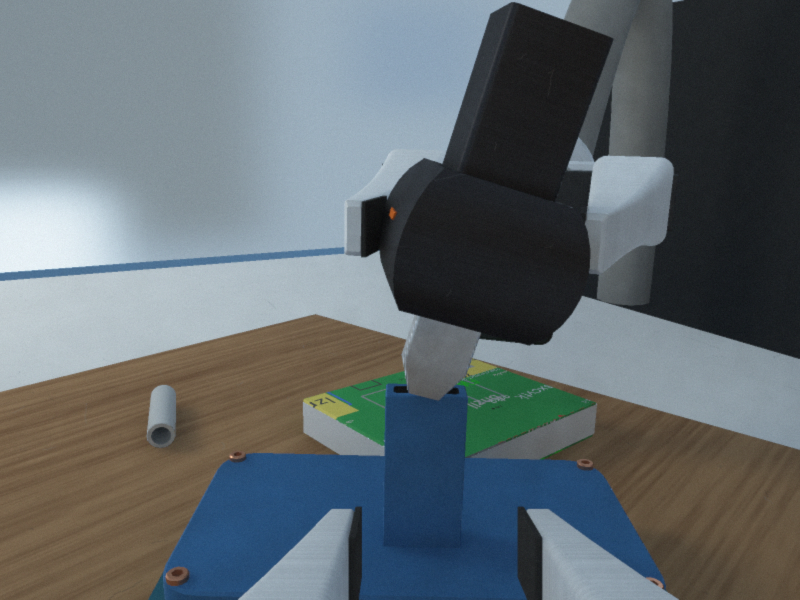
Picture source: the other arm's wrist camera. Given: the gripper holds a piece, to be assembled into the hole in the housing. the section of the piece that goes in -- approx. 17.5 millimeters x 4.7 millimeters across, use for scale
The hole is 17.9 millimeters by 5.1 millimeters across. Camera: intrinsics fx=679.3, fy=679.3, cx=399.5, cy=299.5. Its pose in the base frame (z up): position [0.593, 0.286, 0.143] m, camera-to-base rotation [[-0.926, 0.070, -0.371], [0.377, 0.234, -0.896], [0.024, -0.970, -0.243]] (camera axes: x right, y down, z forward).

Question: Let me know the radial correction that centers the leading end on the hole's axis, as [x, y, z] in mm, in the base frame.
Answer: [-3.6, -6.2, 0.0]
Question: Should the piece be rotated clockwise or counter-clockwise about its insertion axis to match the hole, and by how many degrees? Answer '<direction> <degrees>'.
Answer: clockwise 7
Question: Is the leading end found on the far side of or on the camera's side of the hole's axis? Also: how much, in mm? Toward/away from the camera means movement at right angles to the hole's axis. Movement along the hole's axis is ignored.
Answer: Camera's side, 7 mm
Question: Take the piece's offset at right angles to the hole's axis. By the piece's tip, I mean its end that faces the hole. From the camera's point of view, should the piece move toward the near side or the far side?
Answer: Toward the far side.
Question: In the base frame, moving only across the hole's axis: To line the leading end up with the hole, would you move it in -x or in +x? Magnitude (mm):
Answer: -x, 4 mm
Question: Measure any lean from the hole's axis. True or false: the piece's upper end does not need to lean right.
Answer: true
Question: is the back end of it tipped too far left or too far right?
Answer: right
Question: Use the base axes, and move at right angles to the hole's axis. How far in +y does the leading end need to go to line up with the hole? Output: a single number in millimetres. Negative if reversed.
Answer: -6
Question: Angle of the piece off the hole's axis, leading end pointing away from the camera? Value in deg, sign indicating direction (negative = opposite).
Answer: -1
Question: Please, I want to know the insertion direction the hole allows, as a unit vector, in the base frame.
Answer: [0.00, 0.00, -1.00]
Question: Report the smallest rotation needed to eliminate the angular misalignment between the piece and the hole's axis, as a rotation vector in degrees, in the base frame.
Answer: [6, 15, 0]
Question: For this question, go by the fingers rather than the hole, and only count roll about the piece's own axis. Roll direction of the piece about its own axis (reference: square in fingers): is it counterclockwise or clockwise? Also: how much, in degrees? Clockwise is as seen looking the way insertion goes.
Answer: Counterclockwise, 23°
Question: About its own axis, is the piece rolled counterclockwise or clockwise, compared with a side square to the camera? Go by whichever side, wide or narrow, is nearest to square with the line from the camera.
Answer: Counterclockwise
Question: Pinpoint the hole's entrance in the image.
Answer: (426, 390)
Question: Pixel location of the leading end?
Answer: (423, 395)
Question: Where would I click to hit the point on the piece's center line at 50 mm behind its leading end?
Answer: (485, 214)
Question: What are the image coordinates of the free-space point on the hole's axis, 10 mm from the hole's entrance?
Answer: (427, 355)
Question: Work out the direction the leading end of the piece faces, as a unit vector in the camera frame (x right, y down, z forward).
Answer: [-0.30, 0.93, 0.23]
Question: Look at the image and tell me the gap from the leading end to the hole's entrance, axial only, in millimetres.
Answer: 1 mm
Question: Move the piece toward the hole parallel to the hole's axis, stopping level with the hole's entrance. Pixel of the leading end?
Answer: (423, 400)
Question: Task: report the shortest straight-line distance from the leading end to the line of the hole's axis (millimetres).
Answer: 7 mm
